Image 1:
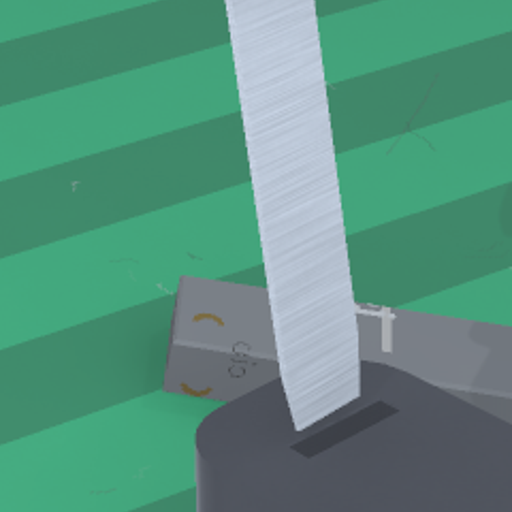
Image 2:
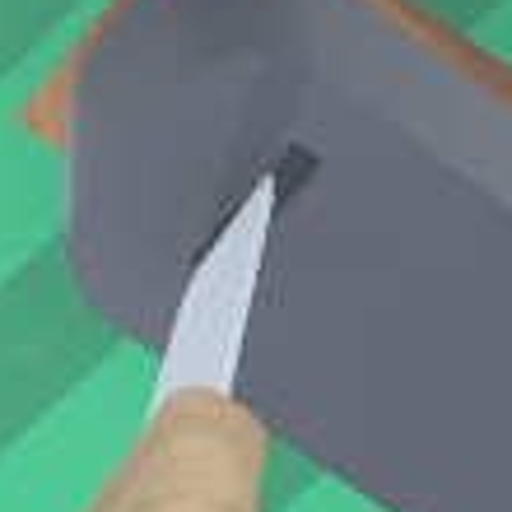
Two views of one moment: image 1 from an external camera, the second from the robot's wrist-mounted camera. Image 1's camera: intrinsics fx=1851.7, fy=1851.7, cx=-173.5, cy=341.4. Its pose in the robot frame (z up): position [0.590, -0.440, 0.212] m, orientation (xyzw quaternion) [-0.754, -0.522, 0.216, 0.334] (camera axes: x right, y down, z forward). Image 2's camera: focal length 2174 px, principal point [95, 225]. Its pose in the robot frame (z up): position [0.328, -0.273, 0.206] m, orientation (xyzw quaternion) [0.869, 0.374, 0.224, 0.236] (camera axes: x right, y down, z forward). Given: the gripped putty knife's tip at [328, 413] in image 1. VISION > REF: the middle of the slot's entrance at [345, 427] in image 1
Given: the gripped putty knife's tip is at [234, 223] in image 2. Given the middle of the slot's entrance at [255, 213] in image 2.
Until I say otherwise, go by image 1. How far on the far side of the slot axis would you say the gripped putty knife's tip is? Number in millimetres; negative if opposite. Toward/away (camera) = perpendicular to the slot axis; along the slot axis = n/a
0.1
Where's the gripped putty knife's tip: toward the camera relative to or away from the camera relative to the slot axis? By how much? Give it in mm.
away, 0.1 mm
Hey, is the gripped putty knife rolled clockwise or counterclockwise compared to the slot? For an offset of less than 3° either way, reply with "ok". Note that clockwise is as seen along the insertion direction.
counterclockwise
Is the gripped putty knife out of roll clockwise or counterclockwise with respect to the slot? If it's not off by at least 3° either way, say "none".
counterclockwise
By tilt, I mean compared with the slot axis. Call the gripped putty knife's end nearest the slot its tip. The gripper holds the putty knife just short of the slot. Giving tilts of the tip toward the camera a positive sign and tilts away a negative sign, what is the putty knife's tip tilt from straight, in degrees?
+8°
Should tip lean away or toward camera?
away
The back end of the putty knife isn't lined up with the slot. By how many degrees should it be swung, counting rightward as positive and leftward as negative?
+8°
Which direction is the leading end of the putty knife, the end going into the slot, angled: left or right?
right
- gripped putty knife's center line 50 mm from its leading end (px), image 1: [276, 40]
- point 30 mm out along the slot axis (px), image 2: [280, 367]
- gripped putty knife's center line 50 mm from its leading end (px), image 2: [177, 436]
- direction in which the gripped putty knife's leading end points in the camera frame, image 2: [0.15, -0.33, 0.93]
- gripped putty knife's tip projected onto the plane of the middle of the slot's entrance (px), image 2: [233, 214]
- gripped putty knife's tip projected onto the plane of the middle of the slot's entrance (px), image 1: [327, 426]
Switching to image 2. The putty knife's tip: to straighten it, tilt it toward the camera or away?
Toward, by 9°.
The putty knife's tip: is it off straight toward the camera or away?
Away, by 9°.
